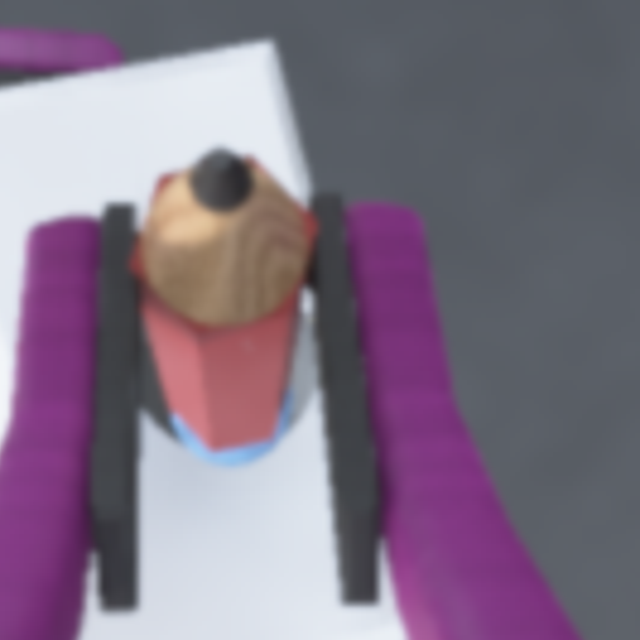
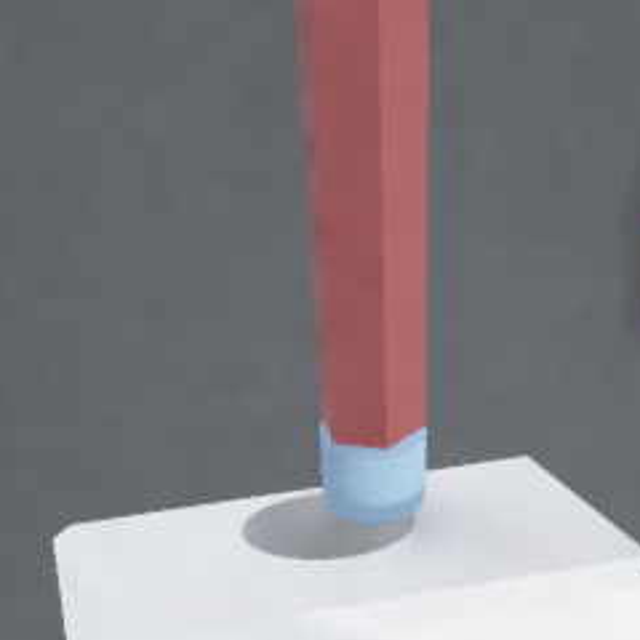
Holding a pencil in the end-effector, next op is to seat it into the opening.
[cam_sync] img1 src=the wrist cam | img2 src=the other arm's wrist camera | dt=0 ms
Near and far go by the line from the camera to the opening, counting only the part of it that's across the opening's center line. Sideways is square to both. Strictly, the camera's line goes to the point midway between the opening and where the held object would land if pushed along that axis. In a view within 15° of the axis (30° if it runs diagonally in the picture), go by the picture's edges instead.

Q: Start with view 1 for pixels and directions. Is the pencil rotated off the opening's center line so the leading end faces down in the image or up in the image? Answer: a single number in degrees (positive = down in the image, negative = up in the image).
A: 7
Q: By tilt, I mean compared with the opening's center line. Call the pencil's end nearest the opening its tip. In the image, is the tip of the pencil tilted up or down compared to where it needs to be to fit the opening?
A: down
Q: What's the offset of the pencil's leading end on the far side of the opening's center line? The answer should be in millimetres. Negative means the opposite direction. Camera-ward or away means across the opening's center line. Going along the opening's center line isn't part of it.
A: -2.1
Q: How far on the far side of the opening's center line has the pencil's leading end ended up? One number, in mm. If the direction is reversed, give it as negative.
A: -2.1
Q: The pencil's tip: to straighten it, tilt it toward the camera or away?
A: Toward, by 15°.
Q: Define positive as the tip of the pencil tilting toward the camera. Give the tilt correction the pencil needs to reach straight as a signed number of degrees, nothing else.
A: 15
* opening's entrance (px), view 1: (223, 355)
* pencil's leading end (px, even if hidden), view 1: (230, 407)
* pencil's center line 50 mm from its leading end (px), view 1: (227, 314)
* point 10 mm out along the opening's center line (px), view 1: (257, 337)
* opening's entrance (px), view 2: (327, 524)
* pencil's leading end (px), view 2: (374, 500)
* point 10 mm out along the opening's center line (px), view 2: (321, 426)
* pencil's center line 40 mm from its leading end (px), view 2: (362, 74)
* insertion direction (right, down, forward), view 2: [0.07, 0.88, 0.46]
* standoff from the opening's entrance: 2.2 mm
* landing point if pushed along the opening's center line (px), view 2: (375, 521)
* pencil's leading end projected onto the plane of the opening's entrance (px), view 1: (223, 410)
